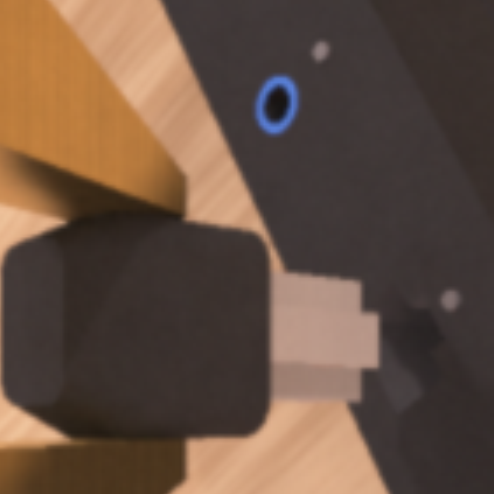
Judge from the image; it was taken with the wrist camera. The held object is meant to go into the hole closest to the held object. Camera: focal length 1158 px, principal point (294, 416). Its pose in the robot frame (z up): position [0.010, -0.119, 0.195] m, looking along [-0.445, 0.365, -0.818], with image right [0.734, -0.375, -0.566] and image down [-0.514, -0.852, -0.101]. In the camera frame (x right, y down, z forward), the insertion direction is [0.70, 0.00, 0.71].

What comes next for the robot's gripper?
Turn the held object 32° counterclockwise, as seen from its tail end. Then push it straight in.
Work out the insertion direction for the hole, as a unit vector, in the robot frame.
[0.20, 0.00, -0.98]
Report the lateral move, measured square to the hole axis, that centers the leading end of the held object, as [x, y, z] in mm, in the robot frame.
[-0.1, 0.0, 0.0]
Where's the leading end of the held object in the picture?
(338, 343)
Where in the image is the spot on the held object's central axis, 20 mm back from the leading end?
(183, 333)
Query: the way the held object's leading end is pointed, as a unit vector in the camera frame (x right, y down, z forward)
[0.70, 0.00, 0.71]
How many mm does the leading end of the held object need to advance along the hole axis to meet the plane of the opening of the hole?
9.1 mm
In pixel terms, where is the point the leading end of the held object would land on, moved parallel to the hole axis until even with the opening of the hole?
(396, 347)
